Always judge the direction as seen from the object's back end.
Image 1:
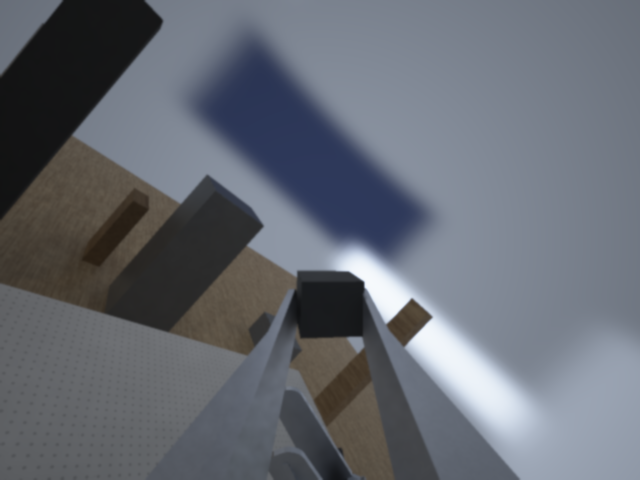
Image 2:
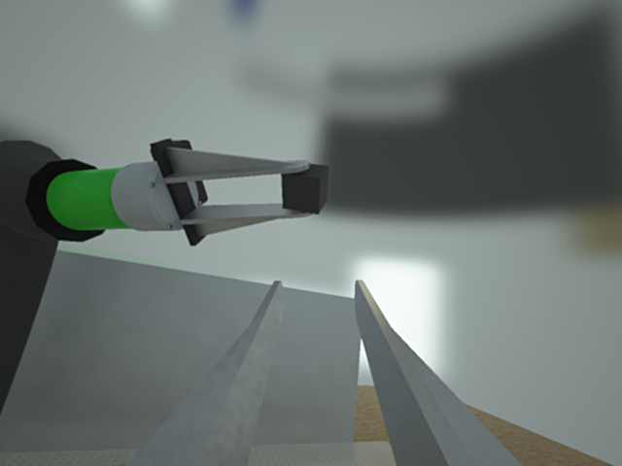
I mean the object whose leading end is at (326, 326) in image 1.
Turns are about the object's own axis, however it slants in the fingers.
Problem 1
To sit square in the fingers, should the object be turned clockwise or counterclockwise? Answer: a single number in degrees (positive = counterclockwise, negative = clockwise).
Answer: -10

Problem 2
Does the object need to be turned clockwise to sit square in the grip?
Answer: yes
